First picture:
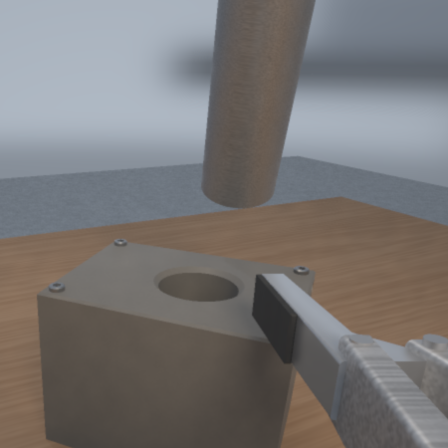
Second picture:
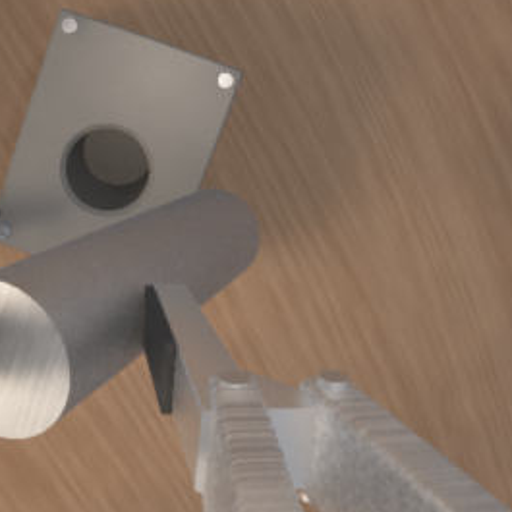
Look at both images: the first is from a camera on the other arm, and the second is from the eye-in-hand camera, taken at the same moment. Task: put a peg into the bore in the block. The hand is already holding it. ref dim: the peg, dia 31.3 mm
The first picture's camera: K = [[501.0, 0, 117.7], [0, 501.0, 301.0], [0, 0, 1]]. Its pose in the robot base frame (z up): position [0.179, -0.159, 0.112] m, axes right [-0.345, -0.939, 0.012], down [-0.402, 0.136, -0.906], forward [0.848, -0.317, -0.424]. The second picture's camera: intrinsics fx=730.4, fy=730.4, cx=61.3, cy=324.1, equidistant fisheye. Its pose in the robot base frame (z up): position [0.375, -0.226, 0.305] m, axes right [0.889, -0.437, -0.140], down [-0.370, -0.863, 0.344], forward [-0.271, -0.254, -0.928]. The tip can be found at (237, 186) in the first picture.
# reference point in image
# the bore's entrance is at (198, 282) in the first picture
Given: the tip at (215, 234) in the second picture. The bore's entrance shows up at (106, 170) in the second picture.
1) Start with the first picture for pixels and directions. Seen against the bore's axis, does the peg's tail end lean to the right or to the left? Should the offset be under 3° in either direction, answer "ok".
ok
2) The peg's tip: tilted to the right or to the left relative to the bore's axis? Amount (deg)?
1.4° left
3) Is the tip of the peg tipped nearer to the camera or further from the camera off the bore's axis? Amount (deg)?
21.7° further
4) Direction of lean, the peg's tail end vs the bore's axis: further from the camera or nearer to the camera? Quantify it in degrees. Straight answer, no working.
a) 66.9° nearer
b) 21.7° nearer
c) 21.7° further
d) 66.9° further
b
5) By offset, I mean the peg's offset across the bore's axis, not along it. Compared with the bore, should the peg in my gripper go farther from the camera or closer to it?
It should go closer to the camera.
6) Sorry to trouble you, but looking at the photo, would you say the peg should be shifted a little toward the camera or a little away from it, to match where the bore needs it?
toward
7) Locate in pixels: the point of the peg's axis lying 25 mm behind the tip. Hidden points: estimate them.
(245, 133)
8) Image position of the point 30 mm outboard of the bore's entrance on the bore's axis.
(205, 207)
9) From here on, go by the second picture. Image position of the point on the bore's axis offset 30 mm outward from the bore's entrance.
(99, 183)
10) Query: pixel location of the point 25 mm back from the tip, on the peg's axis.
(189, 249)
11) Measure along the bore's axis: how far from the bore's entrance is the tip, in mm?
29.8 mm
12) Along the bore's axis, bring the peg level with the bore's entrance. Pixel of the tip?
(210, 216)
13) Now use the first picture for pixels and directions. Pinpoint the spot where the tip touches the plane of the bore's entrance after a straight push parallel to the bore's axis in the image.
(230, 251)
